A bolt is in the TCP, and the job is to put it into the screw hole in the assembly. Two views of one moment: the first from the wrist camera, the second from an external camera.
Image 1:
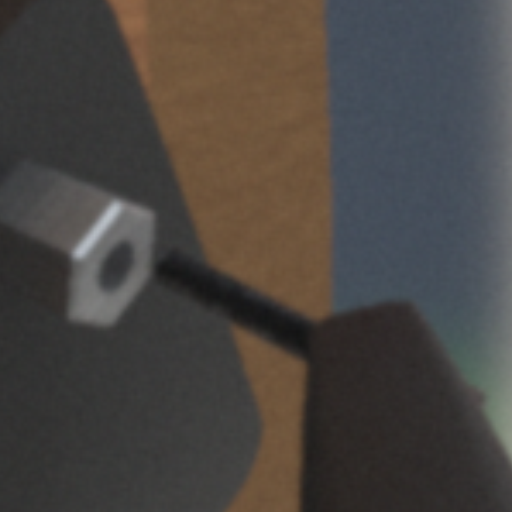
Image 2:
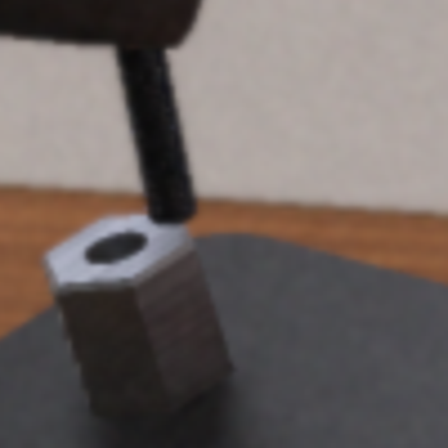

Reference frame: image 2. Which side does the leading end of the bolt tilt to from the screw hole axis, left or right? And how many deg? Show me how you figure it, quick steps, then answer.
Leading end at (173, 213)
10 mm back along its center line: (143, 69)
If it were straight, that would be at (127, 64)
The difference has a component of 14.3 px right
At about 17.73 px/mm, that's 14.3 / 17.73 = 0.8 mm
Its back end leans asin(0.8 / 10) = 5° that way, so its leading end points left
Answer: left, 5°
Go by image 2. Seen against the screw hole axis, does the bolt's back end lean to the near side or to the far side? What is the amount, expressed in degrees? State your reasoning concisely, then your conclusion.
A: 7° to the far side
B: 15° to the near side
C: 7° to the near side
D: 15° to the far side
Leading end at (173, 213)
10 mm back along its center line: (143, 69)
If it were straight, that would be at (127, 64)
The difference has a component of 8.2 px to the near side
At about 7.01 px/mm, that's 8.2 / 7.01 = 1.2 mm
Its back end leans asin(1.2 / 10) = 7° that way, so its leading end points to the far side
Answer: C
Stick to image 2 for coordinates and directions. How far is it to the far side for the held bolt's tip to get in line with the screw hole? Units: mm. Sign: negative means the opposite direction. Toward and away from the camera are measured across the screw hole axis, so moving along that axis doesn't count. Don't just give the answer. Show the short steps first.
Image 2: leading end at (173, 213), screw hole at (115, 247)
Image 1: leading end at (163, 264), screw hole at (116, 267)
Let g be the gap along the axis, d the offset away from image 2's camera, and s the offset to the right in image 2
s ≈ 3.7 mm
In image 2 it looks 0.9 mm out along the axis: 0.9 g + 0.43 d = 0.9
In image 1 it looks -1.6 mm across the axis (down is positive): -0.85 d - 0.53 s = -1.6
Solving: g = 1.2 mm, d = -0.4 mm
Answer: 0.4
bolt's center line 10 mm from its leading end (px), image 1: (286, 329)
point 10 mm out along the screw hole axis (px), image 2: (68, 99)
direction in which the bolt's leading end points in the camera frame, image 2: [0.28, 0.82, 0.49]
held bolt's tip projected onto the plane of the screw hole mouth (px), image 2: (179, 232)
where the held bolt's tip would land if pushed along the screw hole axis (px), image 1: (149, 257)
